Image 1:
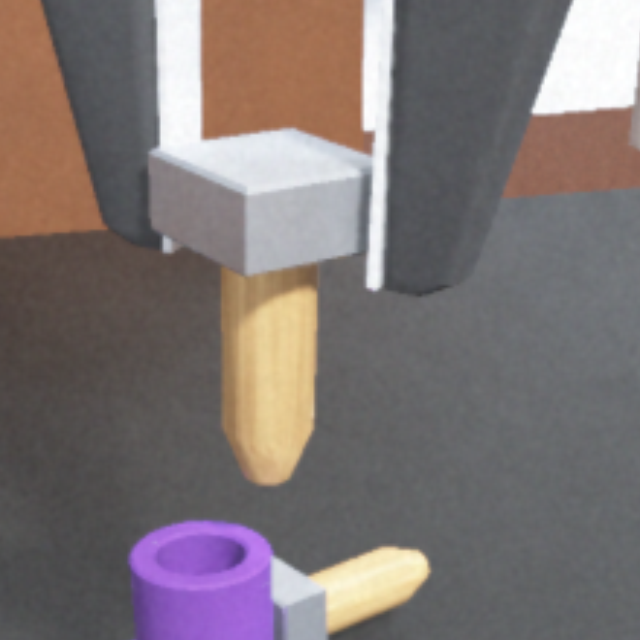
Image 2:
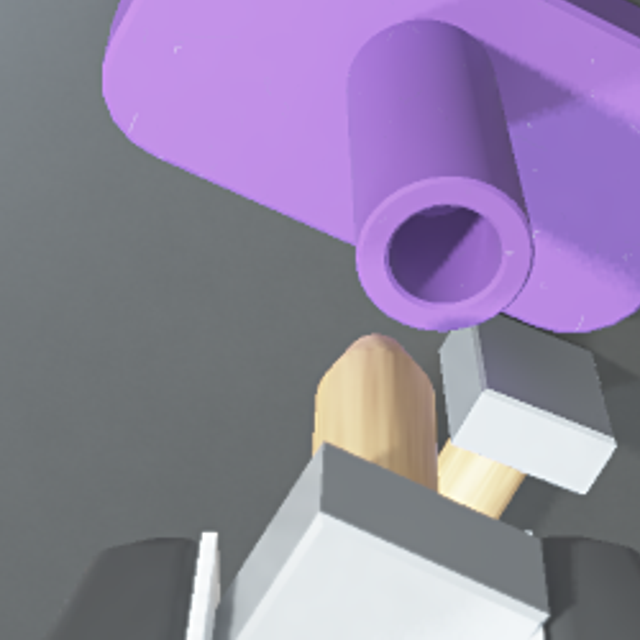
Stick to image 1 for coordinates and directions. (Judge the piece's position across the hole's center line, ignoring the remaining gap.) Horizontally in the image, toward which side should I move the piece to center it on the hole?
The left.
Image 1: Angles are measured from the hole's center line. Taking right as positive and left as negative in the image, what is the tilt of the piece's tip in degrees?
-2°
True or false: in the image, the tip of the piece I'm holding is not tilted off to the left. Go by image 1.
False
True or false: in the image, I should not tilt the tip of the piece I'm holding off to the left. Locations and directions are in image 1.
True
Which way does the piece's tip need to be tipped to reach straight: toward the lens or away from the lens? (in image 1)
Toward the lens, by 3°.
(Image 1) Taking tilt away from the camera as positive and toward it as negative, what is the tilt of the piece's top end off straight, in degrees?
-3°
